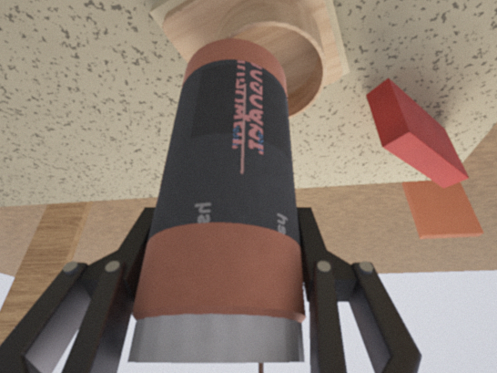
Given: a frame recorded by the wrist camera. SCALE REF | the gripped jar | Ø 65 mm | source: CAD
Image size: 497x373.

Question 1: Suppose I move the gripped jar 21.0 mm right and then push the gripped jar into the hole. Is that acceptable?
Yes. It's already straight, so go ahead.

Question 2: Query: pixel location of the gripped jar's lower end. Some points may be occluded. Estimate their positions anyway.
(235, 85)

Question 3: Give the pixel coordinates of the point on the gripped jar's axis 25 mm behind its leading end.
(234, 112)

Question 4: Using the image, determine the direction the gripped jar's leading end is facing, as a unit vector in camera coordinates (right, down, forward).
[0.00, -0.85, 0.53]

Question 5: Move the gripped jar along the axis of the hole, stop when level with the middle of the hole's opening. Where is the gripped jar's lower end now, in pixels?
(236, 81)

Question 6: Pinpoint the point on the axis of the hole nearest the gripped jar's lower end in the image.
(268, 85)

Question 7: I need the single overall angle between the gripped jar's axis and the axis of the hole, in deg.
0
